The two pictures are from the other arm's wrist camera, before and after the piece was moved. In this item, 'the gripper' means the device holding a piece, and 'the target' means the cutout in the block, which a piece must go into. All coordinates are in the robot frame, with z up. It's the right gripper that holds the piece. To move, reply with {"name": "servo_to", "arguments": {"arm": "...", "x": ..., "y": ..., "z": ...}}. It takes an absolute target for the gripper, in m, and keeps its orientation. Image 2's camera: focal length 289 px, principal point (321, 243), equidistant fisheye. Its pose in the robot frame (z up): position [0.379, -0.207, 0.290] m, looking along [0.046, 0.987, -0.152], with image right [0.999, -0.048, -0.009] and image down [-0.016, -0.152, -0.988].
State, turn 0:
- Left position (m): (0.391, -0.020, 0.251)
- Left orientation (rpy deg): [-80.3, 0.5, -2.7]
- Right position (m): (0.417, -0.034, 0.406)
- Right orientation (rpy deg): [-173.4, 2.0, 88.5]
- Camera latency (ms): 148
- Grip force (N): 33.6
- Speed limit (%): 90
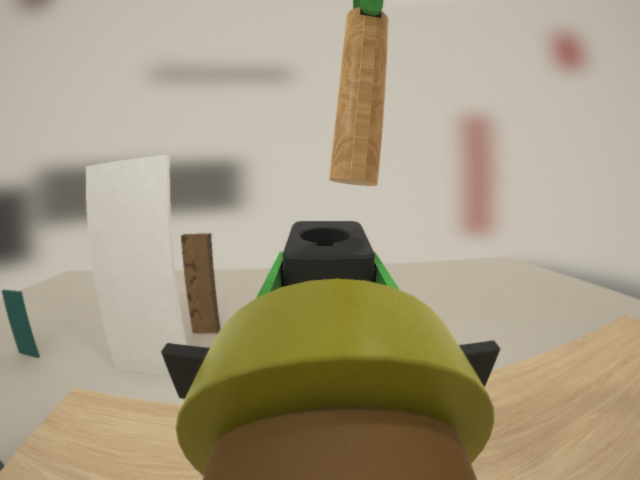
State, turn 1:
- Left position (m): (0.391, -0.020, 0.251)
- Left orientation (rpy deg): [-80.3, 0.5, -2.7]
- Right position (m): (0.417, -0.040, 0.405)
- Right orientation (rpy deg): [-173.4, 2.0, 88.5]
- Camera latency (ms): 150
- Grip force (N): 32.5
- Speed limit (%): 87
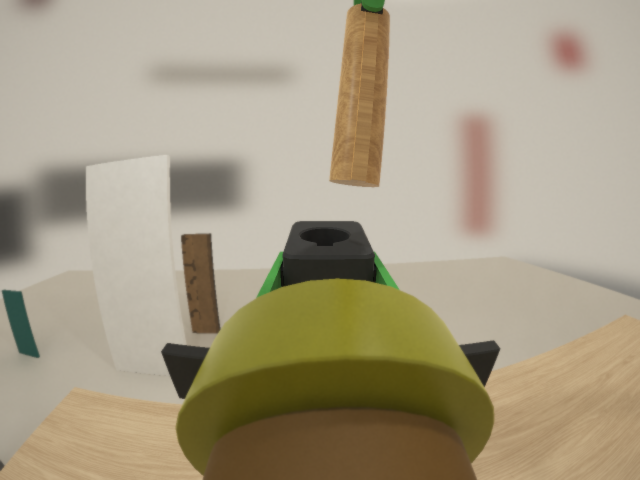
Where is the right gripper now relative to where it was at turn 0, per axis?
(0.000, -0.006, -0.001)
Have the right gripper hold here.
{"name": "servo_to", "arguments": {"arm": "right", "x": 0.417, "y": -0.040, "z": 0.405}}
